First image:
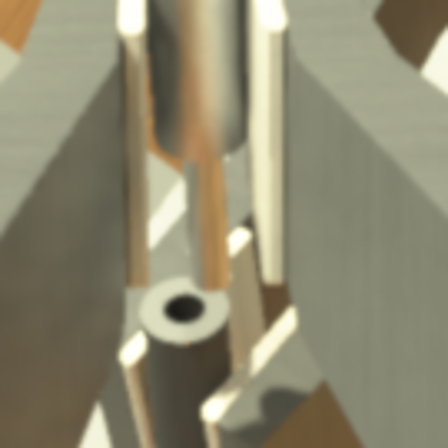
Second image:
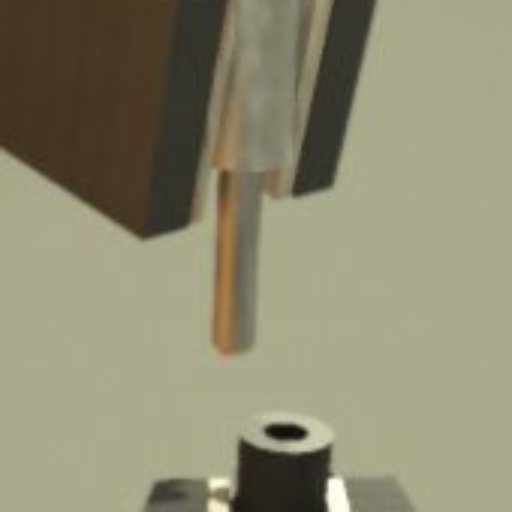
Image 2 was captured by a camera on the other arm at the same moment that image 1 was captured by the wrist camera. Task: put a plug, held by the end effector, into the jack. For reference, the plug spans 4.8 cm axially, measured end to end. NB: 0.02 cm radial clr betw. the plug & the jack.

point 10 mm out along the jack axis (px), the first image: x=177, y=231
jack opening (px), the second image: x=286, y=432
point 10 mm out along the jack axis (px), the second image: x=293, y=332
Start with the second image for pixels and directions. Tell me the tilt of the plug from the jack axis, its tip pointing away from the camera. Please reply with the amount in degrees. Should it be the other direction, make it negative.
0
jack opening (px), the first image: x=184, y=309
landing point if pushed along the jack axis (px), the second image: x=229, y=423
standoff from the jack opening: 7.5 mm
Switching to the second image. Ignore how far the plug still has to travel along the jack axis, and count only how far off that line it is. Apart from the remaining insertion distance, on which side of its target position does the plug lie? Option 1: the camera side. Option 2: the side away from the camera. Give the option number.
2
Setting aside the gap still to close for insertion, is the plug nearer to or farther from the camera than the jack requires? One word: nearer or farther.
farther
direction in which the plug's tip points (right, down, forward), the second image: [-0.04, 0.92, 0.39]
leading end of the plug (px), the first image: x=211, y=282
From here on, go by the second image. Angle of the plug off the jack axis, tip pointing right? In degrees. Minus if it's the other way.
1
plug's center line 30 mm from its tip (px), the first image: x=195, y=19
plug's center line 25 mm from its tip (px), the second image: x=244, y=79
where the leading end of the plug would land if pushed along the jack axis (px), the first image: x=215, y=341
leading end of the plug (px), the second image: x=233, y=349
